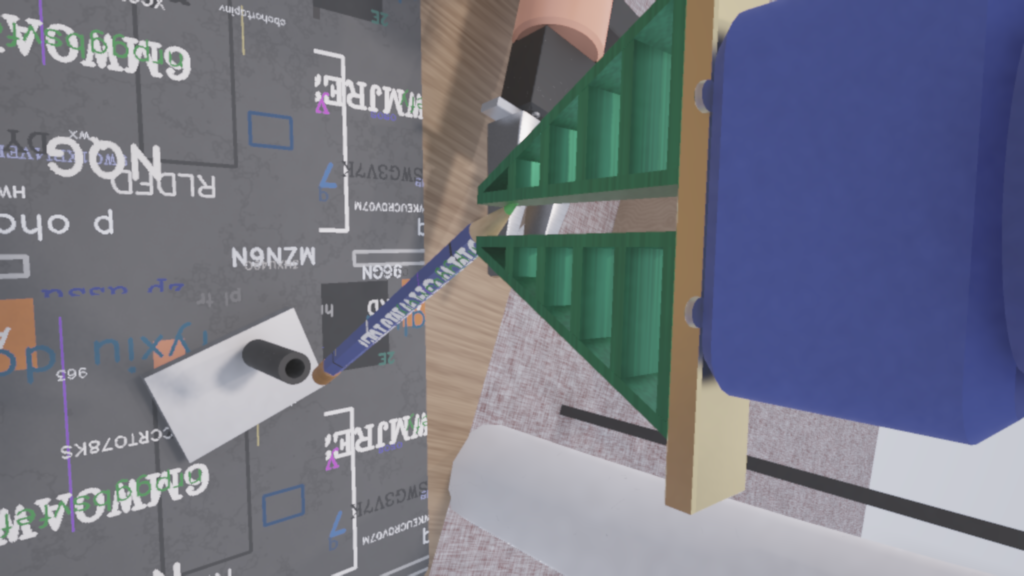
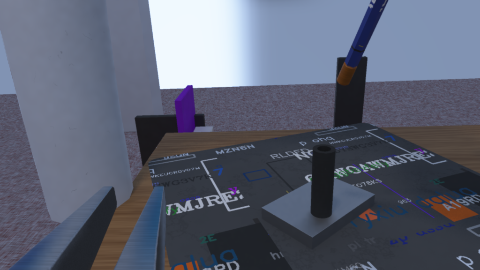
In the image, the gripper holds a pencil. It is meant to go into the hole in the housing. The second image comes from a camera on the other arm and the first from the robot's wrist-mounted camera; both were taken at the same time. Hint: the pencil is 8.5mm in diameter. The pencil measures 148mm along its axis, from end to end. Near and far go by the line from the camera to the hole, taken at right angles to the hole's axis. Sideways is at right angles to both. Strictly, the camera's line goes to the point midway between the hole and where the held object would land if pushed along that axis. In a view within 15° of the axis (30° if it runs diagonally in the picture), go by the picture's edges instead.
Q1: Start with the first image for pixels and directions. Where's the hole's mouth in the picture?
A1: (295, 368)
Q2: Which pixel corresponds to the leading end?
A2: (321, 376)
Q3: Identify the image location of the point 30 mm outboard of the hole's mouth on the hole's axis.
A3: (321, 378)
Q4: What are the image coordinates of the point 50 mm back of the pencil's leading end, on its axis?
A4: (364, 337)
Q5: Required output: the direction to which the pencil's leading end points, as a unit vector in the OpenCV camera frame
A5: [-0.55, 0.39, 0.74]
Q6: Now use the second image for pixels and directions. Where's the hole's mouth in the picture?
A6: (324, 148)
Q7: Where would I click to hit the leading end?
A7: (342, 82)
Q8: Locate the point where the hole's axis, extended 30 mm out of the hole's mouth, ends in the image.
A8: (326, 108)
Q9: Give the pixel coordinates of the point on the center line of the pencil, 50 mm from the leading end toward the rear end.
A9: (375, 10)
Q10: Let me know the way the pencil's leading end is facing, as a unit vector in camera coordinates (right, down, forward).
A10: [-0.16, 0.70, 0.70]
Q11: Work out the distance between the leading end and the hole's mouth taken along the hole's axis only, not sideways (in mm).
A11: 48.5 mm
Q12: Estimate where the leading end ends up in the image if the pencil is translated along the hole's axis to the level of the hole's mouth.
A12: (338, 149)
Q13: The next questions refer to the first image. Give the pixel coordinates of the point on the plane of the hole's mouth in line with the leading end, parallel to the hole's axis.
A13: (278, 359)
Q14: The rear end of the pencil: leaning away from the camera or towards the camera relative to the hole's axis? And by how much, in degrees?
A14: towards, 16 degrees
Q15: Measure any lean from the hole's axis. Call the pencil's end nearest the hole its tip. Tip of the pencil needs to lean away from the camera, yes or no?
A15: No
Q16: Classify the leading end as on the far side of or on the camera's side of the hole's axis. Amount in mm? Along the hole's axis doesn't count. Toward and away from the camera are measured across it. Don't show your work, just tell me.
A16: camera's side, 9.7 mm
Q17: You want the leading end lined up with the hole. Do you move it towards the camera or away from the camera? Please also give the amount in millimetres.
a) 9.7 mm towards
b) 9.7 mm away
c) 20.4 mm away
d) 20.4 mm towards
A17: b
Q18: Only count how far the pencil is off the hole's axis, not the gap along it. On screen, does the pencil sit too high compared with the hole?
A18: Yes
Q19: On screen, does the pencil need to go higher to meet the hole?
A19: No
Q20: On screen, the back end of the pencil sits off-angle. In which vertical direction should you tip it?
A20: Down
